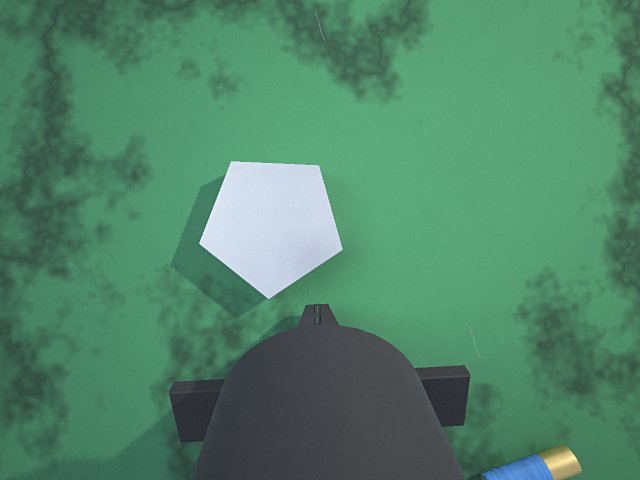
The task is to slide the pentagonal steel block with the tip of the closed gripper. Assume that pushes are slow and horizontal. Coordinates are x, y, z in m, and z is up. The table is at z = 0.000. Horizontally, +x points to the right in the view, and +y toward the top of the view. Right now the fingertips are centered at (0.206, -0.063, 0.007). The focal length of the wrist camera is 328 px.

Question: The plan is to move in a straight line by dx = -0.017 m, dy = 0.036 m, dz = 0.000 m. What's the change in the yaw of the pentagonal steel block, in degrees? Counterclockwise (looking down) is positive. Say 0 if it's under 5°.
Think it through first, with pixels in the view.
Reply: The push goes from (317, 310) to (287, 247).
In the view, it goes mostly up.
The center of mass is at (273, 224).
The push's line passes through the center of mass.
Pushing up, through the center of mass, slides it with almost no turn.
Answer: 0
